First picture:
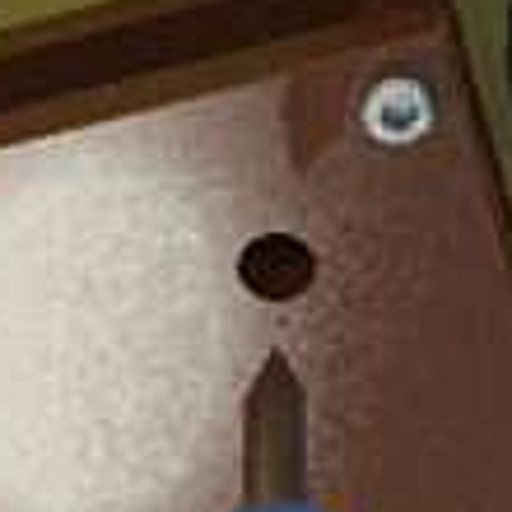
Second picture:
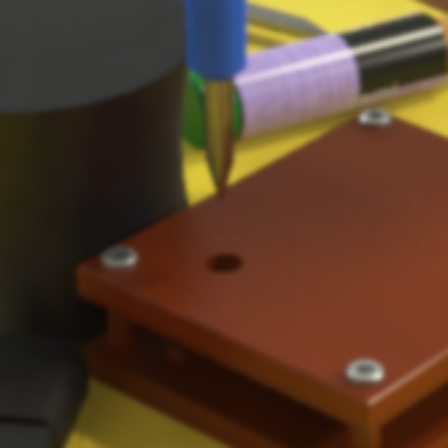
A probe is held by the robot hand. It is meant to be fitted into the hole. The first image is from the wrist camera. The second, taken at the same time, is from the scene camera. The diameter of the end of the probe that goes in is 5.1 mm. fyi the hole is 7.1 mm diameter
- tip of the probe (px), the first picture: (276, 350)
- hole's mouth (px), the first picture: (276, 267)
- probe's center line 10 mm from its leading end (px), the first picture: (275, 421)
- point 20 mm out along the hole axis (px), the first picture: (275, 399)
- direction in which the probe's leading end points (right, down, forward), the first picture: [0.02, -0.48, 0.88]
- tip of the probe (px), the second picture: (220, 199)
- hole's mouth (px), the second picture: (223, 263)
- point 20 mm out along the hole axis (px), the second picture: (221, 167)
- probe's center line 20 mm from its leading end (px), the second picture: (218, 100)
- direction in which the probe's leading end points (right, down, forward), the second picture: [-0.03, 0.84, 0.53]
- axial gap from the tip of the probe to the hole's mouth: 14 mm
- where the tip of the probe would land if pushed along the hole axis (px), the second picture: (222, 263)
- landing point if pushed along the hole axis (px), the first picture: (276, 264)
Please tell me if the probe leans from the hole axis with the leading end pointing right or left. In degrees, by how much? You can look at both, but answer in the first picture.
0°
